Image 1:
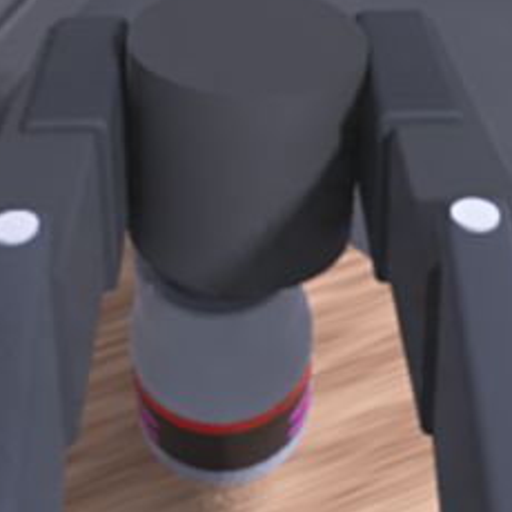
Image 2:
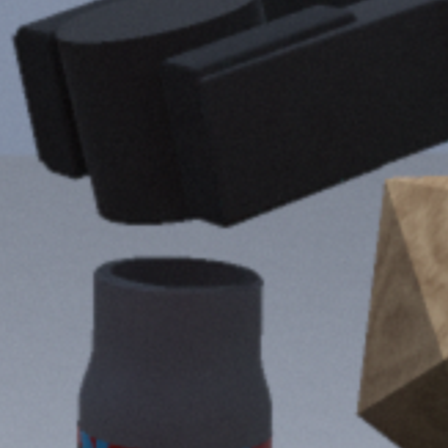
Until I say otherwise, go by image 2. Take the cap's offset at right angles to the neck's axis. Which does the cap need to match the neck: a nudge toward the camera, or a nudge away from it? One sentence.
It needs a nudge toward the camera.

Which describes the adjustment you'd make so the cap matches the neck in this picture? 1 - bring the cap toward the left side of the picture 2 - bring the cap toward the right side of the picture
1

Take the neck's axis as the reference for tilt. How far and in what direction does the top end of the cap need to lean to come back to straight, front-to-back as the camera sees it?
5° away from the camera

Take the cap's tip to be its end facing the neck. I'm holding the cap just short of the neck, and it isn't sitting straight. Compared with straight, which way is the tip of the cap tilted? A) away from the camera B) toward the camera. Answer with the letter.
A

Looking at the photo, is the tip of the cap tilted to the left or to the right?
To the right.

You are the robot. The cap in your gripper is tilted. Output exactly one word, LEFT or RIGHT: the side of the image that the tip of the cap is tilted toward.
RIGHT
